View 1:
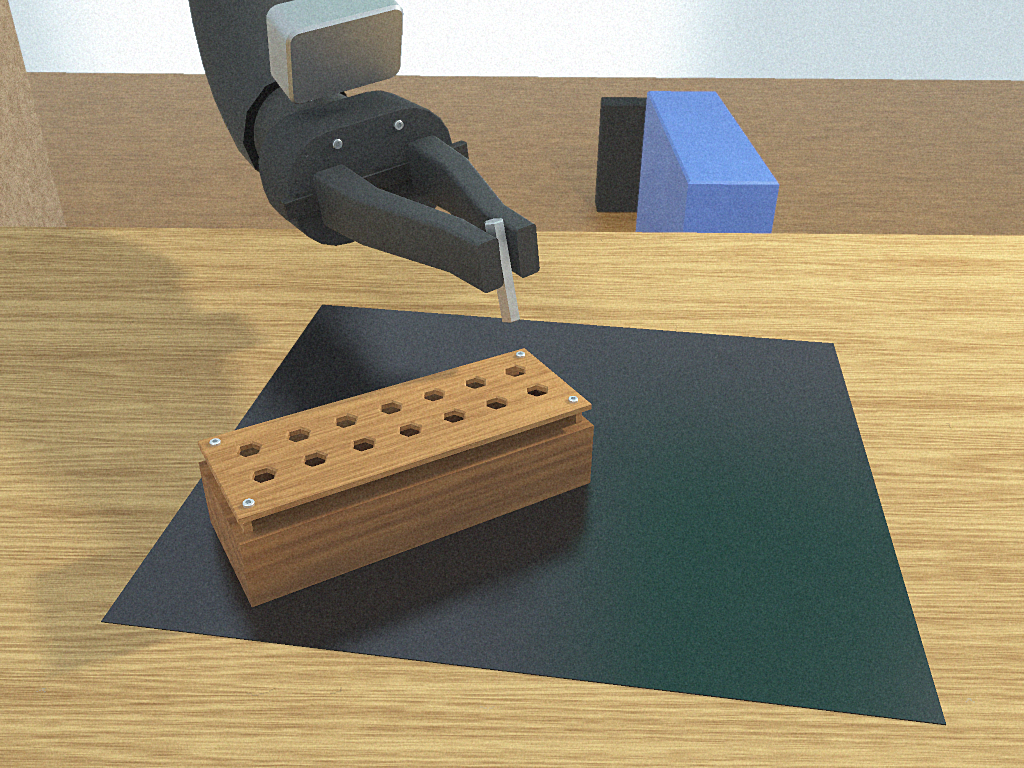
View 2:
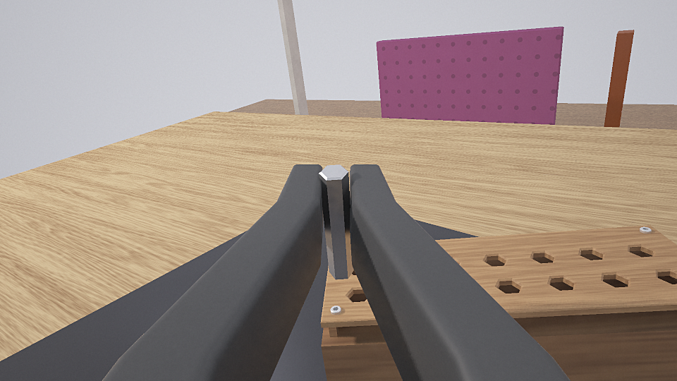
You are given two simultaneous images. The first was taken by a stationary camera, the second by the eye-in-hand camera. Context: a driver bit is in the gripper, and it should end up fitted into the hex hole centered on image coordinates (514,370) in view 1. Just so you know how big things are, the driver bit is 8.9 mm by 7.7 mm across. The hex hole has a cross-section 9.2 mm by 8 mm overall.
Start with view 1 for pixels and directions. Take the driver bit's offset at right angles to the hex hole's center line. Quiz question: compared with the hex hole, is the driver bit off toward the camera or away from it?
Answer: Away from it
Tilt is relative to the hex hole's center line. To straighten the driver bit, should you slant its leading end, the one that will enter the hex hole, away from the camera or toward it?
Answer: away
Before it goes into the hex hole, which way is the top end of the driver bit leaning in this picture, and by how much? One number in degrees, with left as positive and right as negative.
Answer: 10.0°
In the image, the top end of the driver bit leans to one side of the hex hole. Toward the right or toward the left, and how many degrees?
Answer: Toward the left, 10.0°
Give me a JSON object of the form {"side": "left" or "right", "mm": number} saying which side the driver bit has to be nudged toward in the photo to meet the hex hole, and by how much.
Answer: {"side": "right", "mm": 2}
